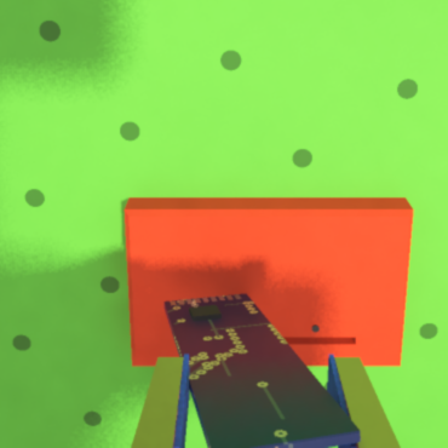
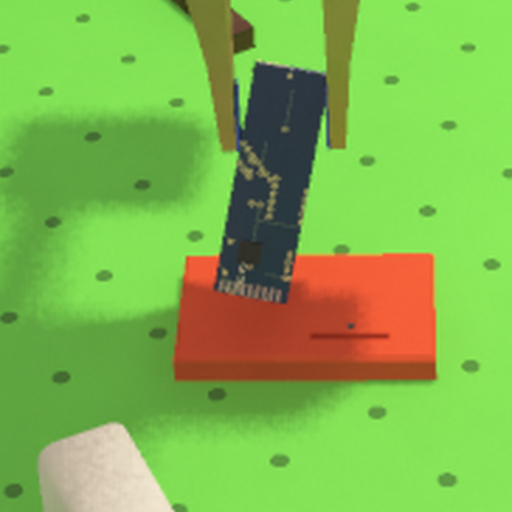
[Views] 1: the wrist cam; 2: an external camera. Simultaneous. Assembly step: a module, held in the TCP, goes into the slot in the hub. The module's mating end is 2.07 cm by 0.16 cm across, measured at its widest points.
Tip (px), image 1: [205, 300]
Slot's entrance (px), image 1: [314, 340]
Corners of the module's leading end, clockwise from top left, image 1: [163, 301], [246, 293], [246, 299], [164, 307]
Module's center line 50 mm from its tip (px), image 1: [256, 390]
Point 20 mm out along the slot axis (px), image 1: [327, 401]
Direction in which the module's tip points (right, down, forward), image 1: [-0.21, 0.07, 0.98]
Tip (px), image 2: [250, 297]
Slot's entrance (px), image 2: [350, 336]
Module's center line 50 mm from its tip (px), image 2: [281, 127]
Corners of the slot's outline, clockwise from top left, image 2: [311, 333], [389, 333], [389, 338], [311, 338]
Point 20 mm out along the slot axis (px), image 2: [347, 278]
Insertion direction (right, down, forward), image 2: [0.06, 0.87, 0.49]
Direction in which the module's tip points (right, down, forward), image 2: [-0.17, 0.96, 0.21]
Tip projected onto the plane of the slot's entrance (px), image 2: [250, 304]
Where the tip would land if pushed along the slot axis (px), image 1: [206, 294]

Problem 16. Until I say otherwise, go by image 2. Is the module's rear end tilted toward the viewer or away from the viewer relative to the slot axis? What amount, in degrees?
Away, 17.3 deg

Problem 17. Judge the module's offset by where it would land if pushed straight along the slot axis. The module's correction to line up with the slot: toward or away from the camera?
Toward

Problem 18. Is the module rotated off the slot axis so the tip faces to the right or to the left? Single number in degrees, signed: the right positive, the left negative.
-13.3

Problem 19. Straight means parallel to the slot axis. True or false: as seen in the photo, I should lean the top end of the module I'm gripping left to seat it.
True
